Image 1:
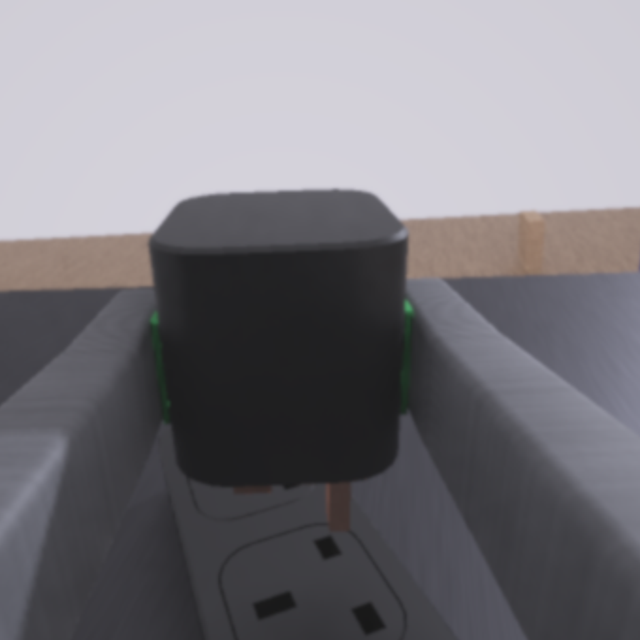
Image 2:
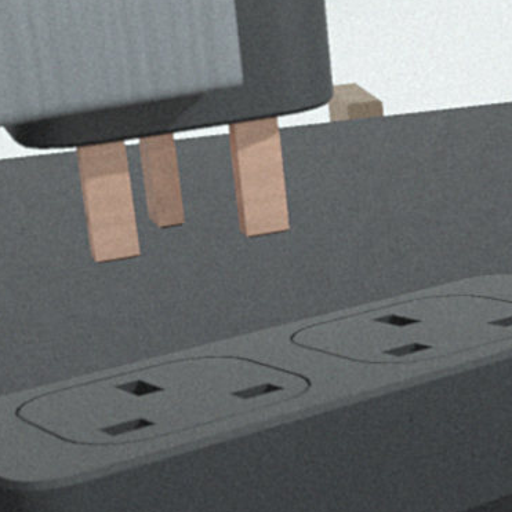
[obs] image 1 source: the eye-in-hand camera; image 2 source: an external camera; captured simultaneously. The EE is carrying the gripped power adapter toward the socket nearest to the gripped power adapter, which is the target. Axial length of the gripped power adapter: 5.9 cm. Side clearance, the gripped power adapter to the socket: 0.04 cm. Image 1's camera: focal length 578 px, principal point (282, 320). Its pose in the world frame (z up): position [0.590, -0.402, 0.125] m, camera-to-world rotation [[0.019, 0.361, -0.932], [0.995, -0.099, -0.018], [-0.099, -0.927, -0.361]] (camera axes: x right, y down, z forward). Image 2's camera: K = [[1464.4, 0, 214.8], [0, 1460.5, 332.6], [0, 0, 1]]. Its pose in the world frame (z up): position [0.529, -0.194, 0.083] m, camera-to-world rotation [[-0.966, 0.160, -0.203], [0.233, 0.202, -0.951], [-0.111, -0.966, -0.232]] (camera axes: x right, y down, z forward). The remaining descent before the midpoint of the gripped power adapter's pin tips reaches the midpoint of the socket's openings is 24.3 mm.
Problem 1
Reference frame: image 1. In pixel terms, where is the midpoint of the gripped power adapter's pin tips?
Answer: (288, 487)
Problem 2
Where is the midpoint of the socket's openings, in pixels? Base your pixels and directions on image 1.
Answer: (306, 593)
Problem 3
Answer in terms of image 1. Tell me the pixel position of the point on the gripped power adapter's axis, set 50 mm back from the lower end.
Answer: (279, 263)
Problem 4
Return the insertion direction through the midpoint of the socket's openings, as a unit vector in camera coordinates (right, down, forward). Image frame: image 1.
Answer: [0.10, 0.93, 0.36]
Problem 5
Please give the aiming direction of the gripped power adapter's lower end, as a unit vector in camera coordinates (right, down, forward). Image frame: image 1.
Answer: [0.04, 0.92, 0.38]
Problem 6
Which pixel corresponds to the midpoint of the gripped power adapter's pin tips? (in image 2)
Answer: (177, 232)
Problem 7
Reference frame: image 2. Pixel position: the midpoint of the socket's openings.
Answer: (162, 396)
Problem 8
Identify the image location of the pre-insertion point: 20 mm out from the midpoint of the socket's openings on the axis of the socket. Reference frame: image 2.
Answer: (146, 267)
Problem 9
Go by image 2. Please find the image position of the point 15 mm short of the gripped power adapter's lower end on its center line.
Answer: (164, 133)
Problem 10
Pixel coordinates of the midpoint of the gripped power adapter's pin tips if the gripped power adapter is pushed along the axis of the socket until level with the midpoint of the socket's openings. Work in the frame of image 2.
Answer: (195, 387)
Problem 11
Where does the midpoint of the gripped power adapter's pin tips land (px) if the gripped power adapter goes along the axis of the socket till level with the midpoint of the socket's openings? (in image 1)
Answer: (298, 574)
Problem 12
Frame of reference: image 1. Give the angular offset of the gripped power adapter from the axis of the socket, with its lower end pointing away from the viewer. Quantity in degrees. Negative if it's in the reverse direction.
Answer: 1
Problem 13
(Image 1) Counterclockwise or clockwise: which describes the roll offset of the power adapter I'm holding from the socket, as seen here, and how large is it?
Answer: Clockwise, 18°.
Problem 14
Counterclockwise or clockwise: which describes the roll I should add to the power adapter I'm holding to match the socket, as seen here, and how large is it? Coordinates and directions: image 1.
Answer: Counterclockwise, 18°.
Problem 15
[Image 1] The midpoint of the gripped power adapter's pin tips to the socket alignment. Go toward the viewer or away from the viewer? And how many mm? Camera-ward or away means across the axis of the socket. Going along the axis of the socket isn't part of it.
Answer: toward, 6 mm
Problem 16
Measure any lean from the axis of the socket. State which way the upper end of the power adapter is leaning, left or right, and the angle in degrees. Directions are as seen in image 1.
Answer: Right, 4 degrees
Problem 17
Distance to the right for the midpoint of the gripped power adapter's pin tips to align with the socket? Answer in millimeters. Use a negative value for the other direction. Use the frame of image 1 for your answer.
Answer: 1
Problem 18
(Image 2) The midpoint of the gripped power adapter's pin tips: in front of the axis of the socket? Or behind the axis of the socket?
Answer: behind
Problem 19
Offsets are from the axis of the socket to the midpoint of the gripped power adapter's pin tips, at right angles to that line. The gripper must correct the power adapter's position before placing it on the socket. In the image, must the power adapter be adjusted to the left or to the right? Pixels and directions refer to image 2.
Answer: To the left
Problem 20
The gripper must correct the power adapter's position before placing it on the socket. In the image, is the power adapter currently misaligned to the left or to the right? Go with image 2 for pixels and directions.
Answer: To the right
